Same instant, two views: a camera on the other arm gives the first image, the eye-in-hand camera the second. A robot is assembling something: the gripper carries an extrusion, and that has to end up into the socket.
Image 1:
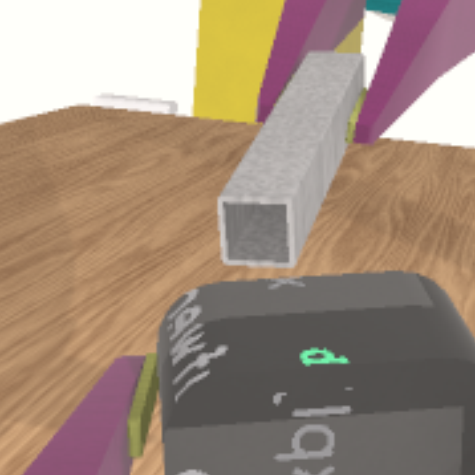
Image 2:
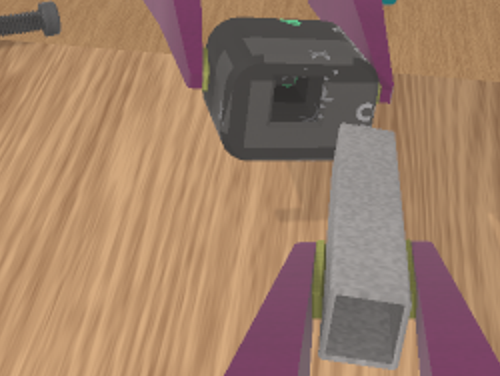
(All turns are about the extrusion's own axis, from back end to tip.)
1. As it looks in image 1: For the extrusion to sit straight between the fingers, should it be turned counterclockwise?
no
